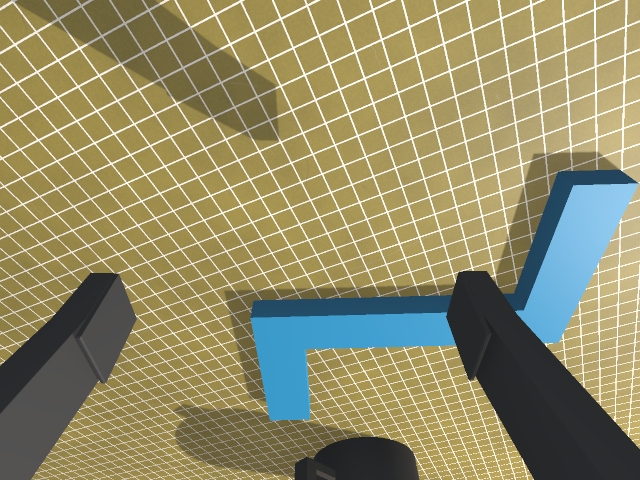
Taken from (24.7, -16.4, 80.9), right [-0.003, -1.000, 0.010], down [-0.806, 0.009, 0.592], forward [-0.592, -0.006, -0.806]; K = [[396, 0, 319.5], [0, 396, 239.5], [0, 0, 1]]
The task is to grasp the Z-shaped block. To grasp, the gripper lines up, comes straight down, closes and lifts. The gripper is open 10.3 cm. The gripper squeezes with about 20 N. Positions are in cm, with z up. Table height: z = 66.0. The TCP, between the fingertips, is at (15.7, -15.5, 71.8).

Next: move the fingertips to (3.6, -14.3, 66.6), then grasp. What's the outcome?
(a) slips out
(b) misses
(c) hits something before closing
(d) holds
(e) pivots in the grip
d

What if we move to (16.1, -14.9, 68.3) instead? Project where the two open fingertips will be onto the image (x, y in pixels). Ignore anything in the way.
(145, 226) and (412, 224)

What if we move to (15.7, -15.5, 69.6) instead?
(152, 253) and (434, 252)
